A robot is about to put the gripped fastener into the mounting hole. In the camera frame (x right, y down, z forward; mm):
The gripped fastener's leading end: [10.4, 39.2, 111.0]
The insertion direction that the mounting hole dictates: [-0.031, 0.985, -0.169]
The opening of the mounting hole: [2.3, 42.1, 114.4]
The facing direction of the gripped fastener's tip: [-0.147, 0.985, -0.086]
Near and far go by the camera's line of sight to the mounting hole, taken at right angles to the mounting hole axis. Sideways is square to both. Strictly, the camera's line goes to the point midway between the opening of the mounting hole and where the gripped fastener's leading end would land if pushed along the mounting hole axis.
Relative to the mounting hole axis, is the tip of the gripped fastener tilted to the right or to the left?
Left

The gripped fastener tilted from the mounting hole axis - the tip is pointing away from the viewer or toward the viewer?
Away

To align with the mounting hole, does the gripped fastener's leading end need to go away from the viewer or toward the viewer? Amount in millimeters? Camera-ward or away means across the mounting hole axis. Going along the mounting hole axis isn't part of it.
3 mm away

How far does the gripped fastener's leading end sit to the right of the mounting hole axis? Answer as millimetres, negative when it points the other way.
8
